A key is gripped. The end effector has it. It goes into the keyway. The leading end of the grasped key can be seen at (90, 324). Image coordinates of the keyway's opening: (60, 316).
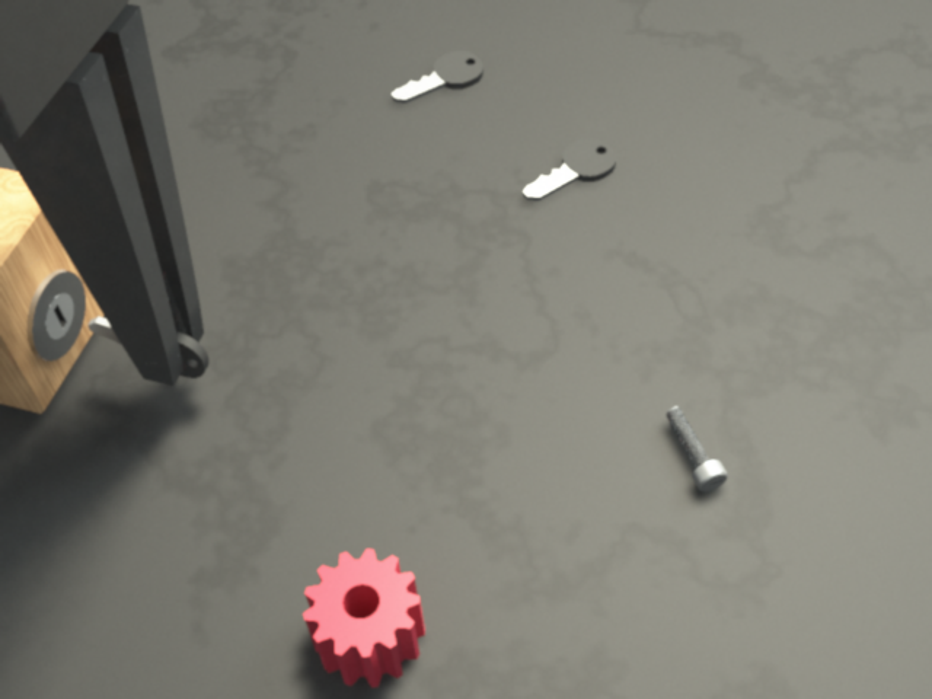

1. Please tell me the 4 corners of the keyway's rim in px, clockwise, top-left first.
(57, 303), (66, 322), (62, 328), (53, 310)

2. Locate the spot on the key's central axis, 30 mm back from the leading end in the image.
(179, 354)

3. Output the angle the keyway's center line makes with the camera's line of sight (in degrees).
59 degrees

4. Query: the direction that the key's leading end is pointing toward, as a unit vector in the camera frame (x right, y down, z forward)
[-0.95, -0.31, 0.09]

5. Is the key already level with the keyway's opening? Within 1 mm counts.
no

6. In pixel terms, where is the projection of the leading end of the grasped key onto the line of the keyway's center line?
(89, 322)

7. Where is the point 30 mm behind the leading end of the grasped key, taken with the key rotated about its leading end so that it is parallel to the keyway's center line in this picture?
(177, 345)

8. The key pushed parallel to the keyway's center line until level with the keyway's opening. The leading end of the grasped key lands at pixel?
(61, 318)

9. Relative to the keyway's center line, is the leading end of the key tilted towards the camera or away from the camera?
towards

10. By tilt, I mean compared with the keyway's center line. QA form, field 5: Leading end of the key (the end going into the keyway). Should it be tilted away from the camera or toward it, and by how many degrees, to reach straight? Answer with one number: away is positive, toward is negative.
7°

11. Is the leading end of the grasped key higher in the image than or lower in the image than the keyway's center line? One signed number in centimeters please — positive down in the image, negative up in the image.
0.1
